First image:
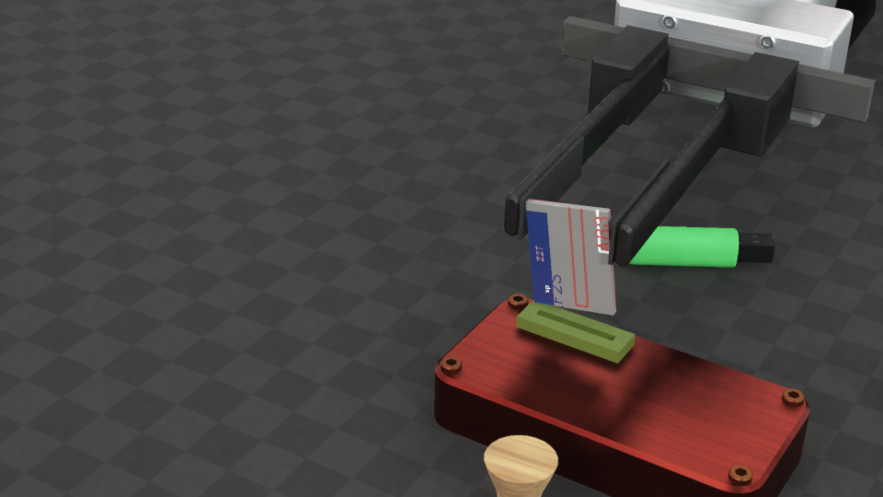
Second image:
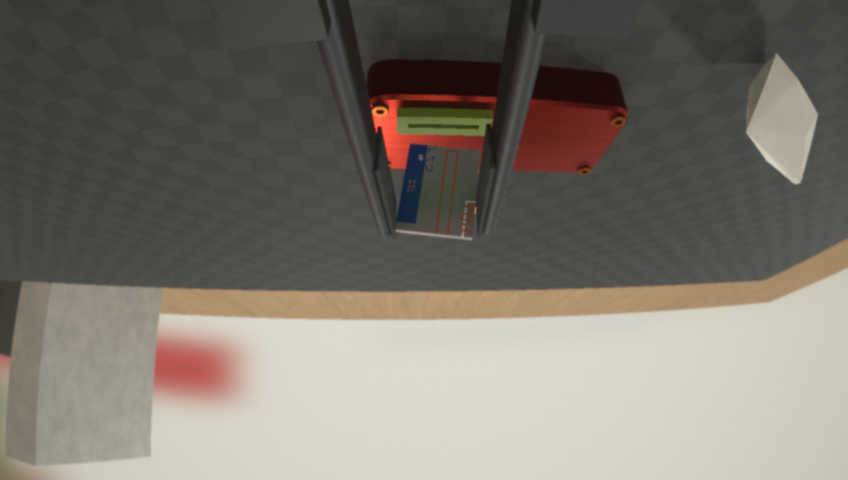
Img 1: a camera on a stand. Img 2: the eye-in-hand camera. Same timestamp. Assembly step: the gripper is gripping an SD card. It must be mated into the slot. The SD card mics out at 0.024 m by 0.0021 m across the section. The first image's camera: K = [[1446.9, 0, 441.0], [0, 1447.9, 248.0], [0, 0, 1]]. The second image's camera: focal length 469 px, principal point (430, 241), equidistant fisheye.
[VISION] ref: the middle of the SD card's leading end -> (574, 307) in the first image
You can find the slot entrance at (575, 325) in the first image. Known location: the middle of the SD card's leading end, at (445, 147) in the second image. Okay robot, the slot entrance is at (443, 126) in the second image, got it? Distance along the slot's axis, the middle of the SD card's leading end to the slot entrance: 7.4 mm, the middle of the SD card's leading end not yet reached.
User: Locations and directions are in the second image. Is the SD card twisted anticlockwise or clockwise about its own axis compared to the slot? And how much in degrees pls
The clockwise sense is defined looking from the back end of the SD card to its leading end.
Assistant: 4° anticlockwise
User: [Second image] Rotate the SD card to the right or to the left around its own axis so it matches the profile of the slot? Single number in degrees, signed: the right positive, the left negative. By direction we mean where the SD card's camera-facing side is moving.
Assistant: 4
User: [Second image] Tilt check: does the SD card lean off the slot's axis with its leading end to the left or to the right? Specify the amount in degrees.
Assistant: 8° right
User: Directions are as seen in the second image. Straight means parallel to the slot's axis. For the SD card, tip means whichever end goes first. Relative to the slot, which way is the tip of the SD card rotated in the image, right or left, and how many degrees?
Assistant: Right, 8 degrees
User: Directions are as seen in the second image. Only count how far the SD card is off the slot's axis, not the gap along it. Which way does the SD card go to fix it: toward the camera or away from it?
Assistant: Toward the camera, 2.3 mm.
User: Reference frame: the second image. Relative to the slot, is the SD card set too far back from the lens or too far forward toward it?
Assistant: Too far back from the lens, 2.3 mm.
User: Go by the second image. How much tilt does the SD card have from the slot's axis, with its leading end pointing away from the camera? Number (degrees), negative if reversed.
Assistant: 1
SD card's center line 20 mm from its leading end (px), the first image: (570, 244)
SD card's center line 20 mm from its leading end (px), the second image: (437, 200)
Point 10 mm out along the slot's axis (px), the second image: (444, 151)
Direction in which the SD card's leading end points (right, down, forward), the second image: [0.13, -0.93, 0.36]
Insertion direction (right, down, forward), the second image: [-0.02, -0.94, 0.35]
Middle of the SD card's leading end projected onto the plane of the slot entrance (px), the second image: (444, 130)
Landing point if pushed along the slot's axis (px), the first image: (573, 329)
